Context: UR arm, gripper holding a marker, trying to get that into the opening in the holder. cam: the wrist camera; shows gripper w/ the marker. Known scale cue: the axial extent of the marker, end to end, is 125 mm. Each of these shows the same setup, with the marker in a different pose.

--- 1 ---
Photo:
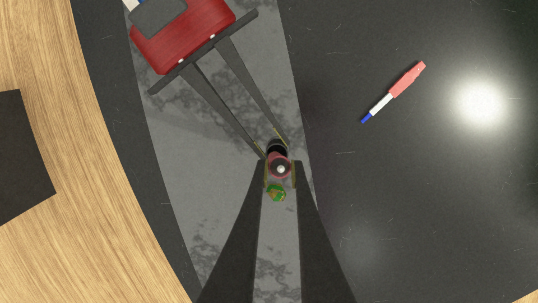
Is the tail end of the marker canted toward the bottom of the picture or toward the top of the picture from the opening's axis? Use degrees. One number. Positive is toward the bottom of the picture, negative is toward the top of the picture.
-7.2
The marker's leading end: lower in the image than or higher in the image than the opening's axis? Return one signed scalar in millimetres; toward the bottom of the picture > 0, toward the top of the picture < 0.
+1.0
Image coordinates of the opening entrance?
(276, 154)
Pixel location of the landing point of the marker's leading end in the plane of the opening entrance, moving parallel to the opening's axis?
(274, 155)
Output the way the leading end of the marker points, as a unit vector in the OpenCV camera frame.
[-0.01, -0.02, 1.00]
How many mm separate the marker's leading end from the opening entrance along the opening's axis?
Unclear from nearly end-on: about 7 to 36 mm. A side view would help.

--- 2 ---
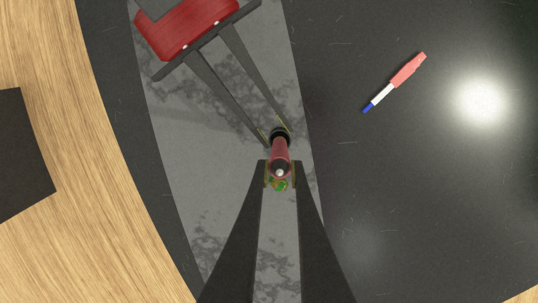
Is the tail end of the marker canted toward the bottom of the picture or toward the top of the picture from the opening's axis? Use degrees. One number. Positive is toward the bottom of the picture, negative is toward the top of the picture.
0.0
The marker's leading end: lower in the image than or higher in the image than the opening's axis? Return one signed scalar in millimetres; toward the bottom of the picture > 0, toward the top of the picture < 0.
0.0
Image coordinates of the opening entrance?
(279, 141)
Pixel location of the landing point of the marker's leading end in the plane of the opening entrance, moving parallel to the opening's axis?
(279, 141)
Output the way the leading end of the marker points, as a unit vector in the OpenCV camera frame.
[0.04, -0.15, 0.99]
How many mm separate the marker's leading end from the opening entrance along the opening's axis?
Unclear from nearly end-on: about 8 to 37 mm. A side view would help.

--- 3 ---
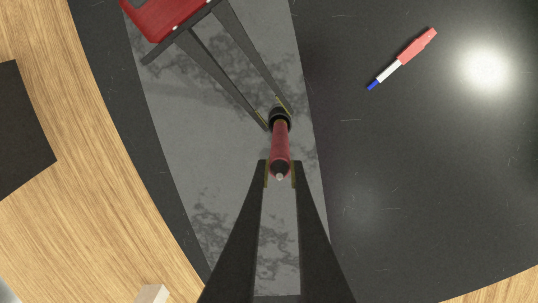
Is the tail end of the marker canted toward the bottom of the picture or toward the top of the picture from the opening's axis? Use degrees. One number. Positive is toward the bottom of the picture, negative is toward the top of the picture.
0.0
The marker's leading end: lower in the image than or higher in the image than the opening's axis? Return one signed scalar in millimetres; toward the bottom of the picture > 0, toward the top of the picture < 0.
0.0
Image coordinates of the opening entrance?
(279, 125)
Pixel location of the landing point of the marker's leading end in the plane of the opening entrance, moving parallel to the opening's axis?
(280, 125)
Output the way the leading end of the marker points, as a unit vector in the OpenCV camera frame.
[0.04, -0.29, 0.96]
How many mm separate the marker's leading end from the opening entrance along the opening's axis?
Unclear from nearly end-on: about 0 to 22 mm. A side view would help.

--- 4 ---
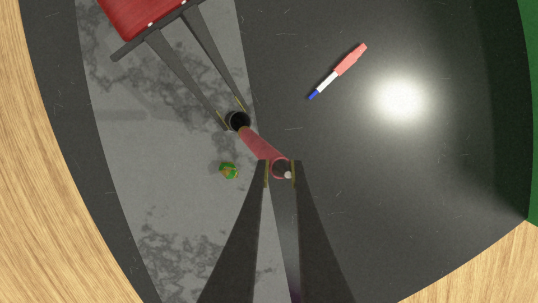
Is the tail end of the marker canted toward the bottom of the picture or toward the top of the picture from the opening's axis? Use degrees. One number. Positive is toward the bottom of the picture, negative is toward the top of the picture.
+6.4
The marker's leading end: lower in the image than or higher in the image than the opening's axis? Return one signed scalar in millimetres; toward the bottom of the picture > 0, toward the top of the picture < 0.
+8.9
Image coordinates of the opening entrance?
(240, 121)
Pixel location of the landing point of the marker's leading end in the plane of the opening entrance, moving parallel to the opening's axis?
(240, 131)
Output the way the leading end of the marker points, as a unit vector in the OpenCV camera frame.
[-0.25, -0.23, 0.94]
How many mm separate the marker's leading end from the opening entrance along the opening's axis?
Unclear from nearly end-on: about 16 to 44 mm. A side view would help.

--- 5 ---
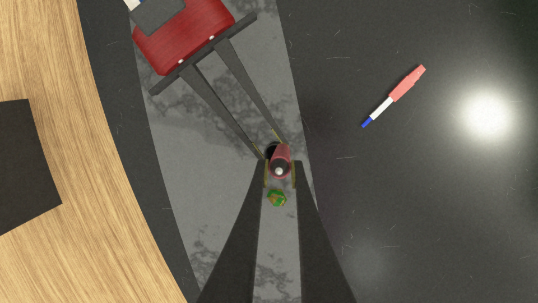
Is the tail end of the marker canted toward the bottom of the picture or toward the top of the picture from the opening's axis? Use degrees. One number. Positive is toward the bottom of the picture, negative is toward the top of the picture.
+0.2
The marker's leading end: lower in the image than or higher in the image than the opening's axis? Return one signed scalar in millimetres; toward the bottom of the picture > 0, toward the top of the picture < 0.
-6.7
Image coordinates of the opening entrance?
(274, 155)
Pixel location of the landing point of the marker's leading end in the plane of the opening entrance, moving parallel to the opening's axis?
(283, 148)
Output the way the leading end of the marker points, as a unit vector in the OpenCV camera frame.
[0.06, -0.09, 0.99]
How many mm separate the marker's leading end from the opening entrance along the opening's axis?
Unclear from nearly end-on: about 6 to 35 mm. A side view would help.
